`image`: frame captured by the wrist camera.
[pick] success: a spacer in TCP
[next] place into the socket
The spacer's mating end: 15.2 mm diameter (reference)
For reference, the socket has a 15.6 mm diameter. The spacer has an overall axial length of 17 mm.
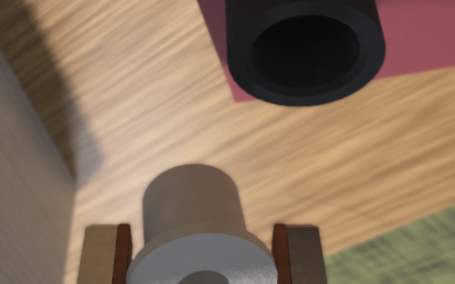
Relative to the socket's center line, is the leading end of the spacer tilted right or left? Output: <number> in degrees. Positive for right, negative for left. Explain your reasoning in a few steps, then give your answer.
Leading end at (190, 202)
10 mm back along its center line: (197, 250)
If it were straight, that would be at (189, 263)
The difference has a component of 8.9 px right
At about 6.94 px/mm, that's 8.9 / 6.94 = 1.3 mm
Its rear end leans asin(1.3 / 10) = 7° that way, so its leading end points left
Final answer: -7

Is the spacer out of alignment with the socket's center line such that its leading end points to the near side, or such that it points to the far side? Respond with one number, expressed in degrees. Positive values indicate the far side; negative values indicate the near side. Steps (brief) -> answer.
If it were straight, the spacer would be seen about 59° from end-on
It's seen about 42° from end-on
Its rear end leans 59 - 42 = 17° to the near side, so its leading end points to the far side
Final answer: +17

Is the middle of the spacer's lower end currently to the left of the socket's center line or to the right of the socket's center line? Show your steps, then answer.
Leading end at (190, 202), socket at (305, 58)
Gap along the axis ≈ 9.3 mm
Pushed straight in, it lands at (191, 152)
Its miss has a component of 118.8 px left
Scale that way ≈ 6.55 px/mm
Offset = 118.8 / 6.55 = 18.1 mm
Final answer: Left

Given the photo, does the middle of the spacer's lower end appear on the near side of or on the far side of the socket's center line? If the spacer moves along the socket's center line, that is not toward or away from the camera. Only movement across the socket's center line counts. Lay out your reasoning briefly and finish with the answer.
Leading end at (190, 202), socket at (305, 58)
Gap along the axis ≈ 9.3 mm
Pushed straight in, it lands at (191, 152)
Its miss has a component of 88.5 px to the far side
Scale that way ≈ 4.07 px/mm
Offset = 88.5 / 4.07 = 21.7 mm
Final answer: Far side
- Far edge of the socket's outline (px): (304, 92)
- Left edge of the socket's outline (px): (251, 60)
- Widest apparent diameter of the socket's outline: 110 px
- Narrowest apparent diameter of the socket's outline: 73 px
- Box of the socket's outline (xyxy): [251, 19, 361, 92]
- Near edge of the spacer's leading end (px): (184, 163)
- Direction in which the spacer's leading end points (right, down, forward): [-0.11, -0.45, 0.89]
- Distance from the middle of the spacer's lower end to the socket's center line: 28.3 mm
